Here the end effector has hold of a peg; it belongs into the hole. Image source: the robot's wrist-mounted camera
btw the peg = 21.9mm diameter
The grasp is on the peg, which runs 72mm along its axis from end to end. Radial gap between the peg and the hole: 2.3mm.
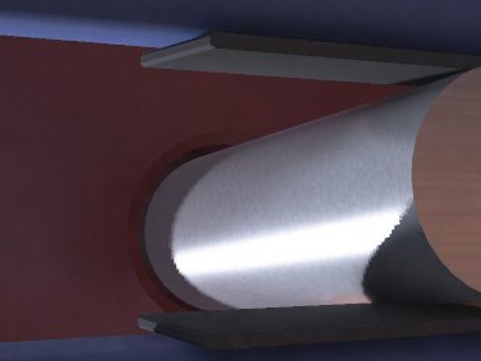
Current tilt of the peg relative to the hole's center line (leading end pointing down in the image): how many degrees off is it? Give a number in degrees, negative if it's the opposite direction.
5.5
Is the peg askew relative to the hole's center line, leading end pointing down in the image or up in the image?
Down
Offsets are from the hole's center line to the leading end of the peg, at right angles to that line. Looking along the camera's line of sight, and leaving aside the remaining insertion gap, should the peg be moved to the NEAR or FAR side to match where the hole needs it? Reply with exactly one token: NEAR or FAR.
FAR
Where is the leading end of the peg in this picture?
x=225, y=232
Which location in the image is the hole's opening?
x=229, y=230
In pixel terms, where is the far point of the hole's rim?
x=310, y=237
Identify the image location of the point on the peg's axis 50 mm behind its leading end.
x=402, y=201
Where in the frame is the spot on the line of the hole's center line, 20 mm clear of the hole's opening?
x=283, y=234
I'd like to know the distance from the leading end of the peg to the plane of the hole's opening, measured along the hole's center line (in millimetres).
17 mm
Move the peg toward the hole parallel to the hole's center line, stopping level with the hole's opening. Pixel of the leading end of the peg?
x=183, y=229
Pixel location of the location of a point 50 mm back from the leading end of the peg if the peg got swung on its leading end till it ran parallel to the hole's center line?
x=402, y=247
